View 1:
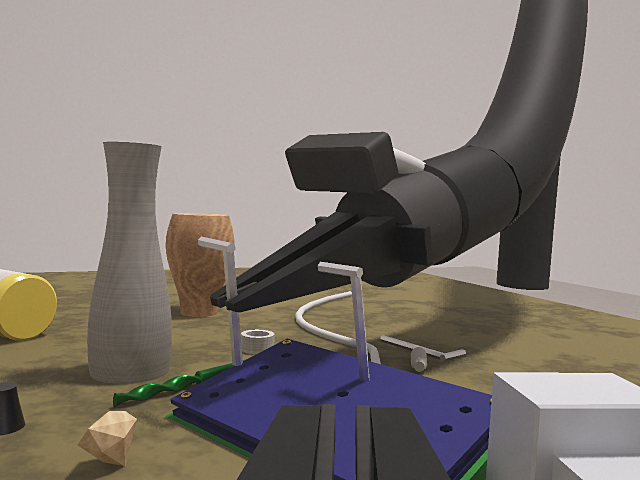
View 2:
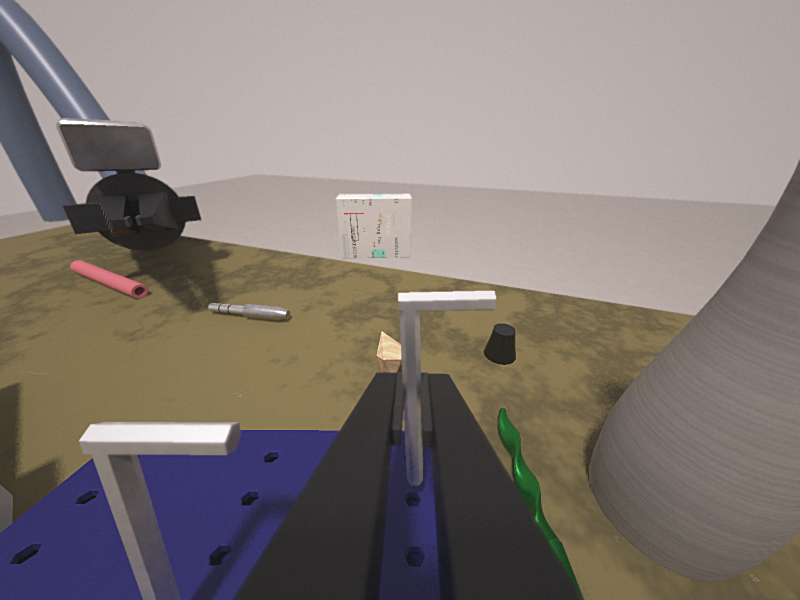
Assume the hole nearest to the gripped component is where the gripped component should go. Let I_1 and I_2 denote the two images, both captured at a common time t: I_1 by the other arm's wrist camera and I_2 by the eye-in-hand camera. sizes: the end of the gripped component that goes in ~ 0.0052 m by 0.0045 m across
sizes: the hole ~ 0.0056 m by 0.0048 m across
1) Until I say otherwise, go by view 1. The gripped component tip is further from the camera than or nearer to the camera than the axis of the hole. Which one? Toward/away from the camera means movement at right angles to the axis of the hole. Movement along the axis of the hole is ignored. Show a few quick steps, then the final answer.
View 1: tip at (237, 364), hole at (239, 380)
View 2: tip at (415, 479), hole at (412, 498)
Let g be the gap along the axis, d the offset away from view 1's camera, and s the offset to the right in view 1
s ≈ 0.1 mm
In view 1 it looks 7.9 mm out along the axis: 0.9 g + 0.44 d = 7.9
In view 2 it looks 0.6 mm across the axis (right is positive): 0.83 d - 0.56 s = 0.6
Solving: g = 8.4 mm, d = 0.8 mm
So: Further

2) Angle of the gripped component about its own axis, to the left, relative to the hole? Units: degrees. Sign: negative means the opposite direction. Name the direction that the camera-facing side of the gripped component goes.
+2

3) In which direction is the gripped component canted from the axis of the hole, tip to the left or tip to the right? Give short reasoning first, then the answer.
Tip at (237, 364)
50 mm back along its center line: (229, 268)
If it were straight, that would be at (223, 268)
The difference has a component of 6.2 px to the right
At about 2.13 px/mm, that's 6.2 / 2.13 = 2.9 mm
Its tail end leans asin(2.9 / 50) = 3° that way, so its tip points to the left
So: Left

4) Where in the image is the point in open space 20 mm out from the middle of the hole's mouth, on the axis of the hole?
(234, 343)

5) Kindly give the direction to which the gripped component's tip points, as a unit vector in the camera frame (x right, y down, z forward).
[0.04, 0.97, 0.25]

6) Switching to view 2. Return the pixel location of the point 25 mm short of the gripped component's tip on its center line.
(412, 415)

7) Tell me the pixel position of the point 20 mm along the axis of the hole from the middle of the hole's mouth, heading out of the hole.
(413, 448)

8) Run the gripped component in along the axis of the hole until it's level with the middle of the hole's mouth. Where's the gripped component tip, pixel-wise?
(414, 500)

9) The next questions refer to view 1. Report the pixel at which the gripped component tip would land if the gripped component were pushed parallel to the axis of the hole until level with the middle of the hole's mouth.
(240, 379)

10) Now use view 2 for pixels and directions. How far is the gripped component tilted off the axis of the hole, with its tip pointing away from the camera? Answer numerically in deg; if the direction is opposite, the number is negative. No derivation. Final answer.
+3
